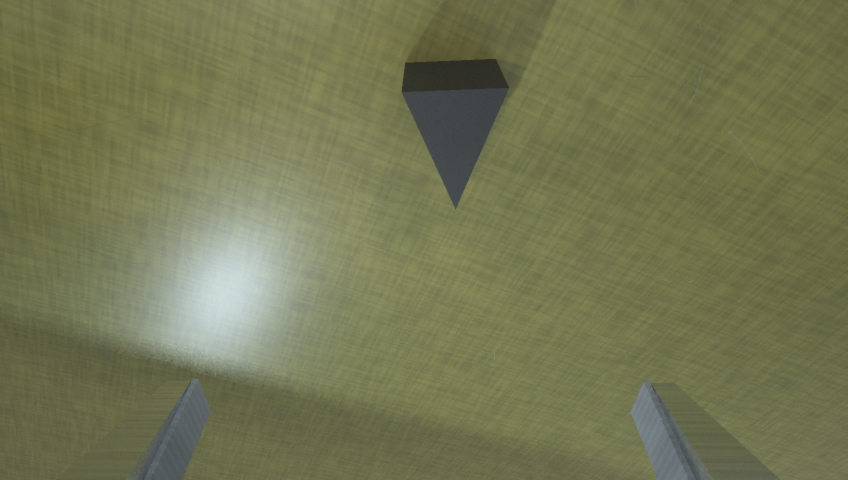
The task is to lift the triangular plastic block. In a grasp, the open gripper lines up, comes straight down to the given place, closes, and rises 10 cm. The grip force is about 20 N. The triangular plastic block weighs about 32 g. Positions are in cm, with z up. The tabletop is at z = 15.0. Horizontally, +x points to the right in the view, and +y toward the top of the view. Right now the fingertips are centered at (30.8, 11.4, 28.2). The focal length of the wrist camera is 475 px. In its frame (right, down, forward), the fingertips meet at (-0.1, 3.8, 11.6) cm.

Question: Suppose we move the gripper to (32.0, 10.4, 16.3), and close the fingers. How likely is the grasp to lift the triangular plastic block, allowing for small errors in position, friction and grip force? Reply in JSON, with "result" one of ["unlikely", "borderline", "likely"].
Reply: {"result": "borderline"}
